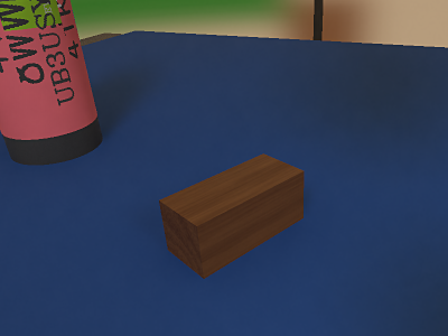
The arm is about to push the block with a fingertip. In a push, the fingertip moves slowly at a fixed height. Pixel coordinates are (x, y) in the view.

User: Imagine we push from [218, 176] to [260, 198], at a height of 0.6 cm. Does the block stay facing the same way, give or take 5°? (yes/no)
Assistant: no
